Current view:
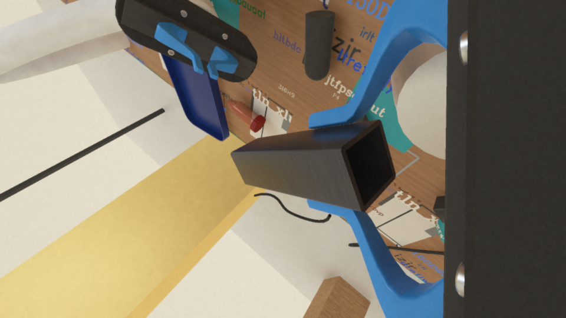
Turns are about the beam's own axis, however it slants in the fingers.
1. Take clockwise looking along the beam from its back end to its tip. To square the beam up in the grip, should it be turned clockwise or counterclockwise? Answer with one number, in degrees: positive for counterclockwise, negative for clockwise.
-28.8
